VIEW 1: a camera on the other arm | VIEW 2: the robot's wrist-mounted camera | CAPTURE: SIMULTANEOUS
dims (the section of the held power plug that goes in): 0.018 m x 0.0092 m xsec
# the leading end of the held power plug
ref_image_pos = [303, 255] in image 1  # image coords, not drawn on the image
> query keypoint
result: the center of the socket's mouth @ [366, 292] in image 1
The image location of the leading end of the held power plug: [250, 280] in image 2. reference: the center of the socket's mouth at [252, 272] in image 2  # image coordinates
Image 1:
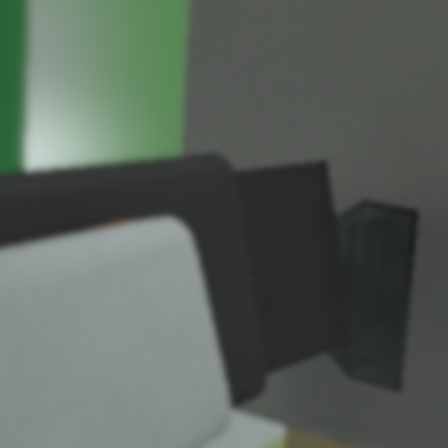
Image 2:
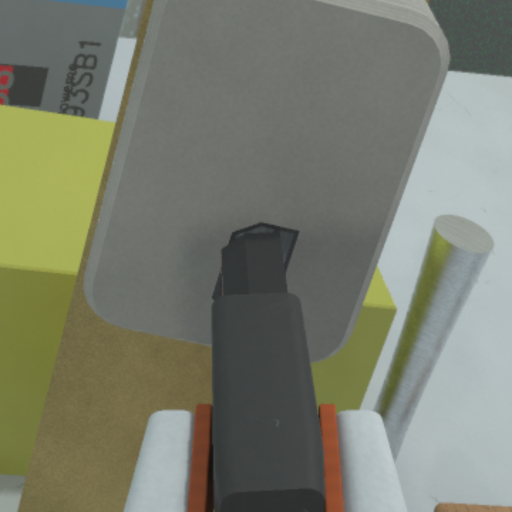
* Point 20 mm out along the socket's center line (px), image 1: [248, 327]
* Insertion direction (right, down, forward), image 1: [0.46, -0.16, 0.87]
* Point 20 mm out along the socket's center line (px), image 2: [254, 354]
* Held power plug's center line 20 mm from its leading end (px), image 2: [257, 370]
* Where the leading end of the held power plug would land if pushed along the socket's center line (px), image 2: [250, 245]
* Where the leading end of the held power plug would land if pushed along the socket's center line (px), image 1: [355, 243]

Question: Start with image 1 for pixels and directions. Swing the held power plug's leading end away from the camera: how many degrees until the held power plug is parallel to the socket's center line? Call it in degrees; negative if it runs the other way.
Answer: -2

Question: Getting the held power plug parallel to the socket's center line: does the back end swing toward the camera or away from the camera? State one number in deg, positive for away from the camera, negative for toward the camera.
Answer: 2

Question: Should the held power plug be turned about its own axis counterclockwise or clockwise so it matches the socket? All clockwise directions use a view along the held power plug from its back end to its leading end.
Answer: Clockwise

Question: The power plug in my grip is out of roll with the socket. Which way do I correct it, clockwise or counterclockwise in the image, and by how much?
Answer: Clockwise, by 16°.
